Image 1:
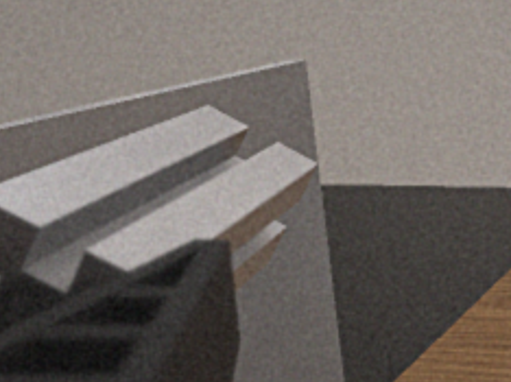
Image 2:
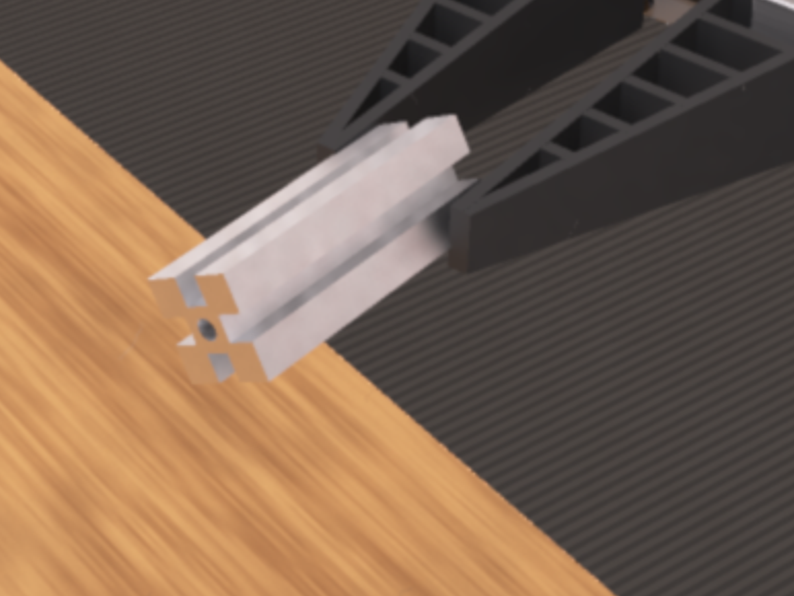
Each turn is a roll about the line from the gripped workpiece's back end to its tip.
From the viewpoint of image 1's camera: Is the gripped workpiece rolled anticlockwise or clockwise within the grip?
Clockwise
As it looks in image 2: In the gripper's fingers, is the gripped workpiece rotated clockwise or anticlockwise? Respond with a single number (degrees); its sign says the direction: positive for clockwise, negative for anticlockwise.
-30
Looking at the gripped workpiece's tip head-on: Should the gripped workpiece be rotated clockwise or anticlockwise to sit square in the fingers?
Clockwise
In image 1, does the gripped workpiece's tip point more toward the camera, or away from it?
Away
